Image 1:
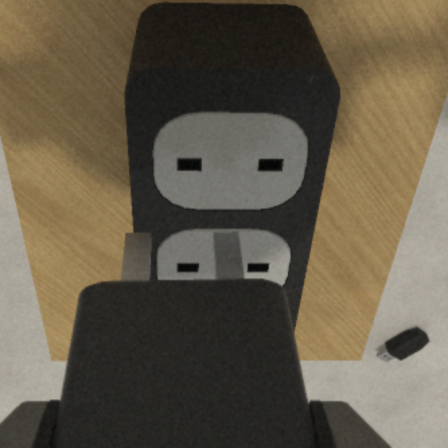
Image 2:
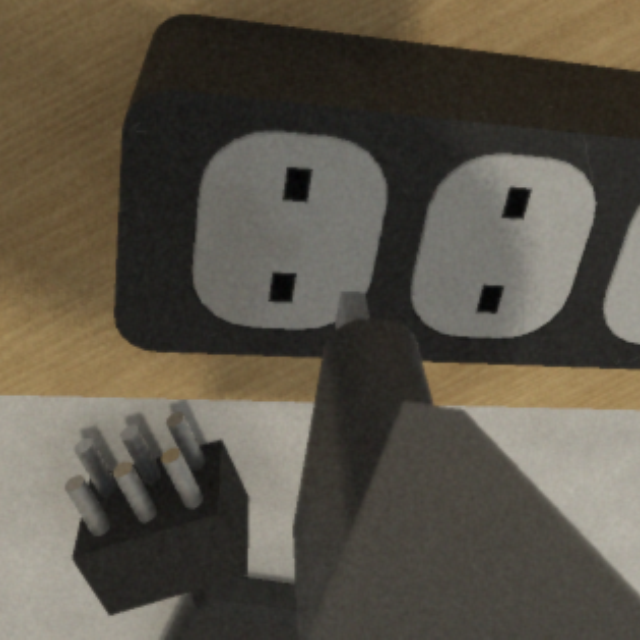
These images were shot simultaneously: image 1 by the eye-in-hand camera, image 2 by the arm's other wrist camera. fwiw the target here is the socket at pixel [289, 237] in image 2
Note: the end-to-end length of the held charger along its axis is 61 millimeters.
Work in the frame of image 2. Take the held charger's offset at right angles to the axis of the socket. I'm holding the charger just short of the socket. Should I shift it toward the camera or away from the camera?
I should shift it toward the camera.

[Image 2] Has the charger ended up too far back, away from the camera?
Yes

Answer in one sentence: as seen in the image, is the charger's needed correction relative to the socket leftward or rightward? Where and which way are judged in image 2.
Its needed correction is leftward.

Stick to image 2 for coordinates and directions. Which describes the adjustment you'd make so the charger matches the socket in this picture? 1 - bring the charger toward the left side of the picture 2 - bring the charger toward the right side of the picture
1
